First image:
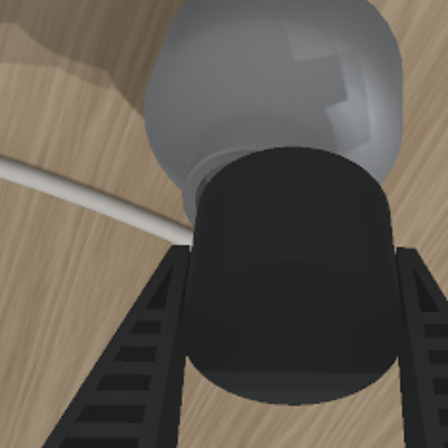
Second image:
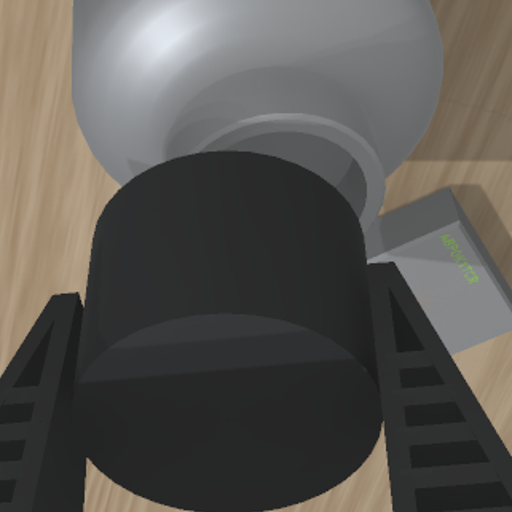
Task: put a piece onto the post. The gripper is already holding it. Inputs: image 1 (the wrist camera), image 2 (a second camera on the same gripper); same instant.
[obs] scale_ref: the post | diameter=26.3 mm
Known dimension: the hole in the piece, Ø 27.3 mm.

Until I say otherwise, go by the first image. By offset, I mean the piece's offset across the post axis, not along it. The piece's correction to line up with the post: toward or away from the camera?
Away

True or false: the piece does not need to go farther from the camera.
False

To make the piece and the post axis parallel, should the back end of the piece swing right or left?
left

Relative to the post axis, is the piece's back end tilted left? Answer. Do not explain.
no

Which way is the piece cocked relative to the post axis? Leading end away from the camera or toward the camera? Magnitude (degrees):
0 degrees
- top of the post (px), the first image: (256, 207)
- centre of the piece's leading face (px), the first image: (293, 219)
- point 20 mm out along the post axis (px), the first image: (240, 295)
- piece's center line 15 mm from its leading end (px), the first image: (292, 289)
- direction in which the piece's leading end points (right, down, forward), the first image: [0.01, -0.58, 0.81]
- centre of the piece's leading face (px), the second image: (228, 252)
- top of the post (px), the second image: (278, 200)
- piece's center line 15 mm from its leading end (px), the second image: (227, 351)
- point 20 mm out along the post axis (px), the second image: (299, 327)
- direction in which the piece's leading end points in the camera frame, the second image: [0.01, -0.58, 0.81]
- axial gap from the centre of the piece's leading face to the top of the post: 5 mm
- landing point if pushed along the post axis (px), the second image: (225, 223)
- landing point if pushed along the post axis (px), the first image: (296, 199)

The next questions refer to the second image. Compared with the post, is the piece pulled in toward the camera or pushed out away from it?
Pushed out
